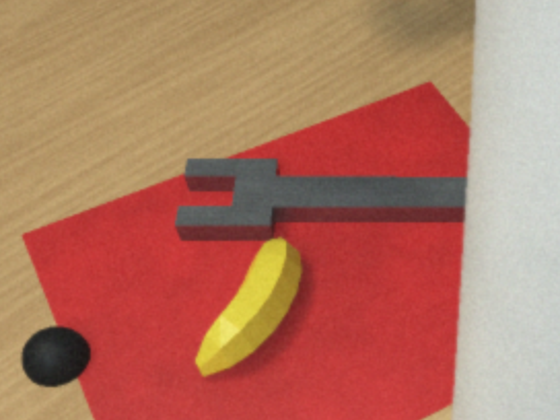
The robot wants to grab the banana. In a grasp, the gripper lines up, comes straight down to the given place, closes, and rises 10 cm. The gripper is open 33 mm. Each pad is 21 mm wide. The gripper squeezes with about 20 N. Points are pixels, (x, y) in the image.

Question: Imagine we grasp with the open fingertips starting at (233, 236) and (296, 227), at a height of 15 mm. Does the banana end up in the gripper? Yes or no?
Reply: No
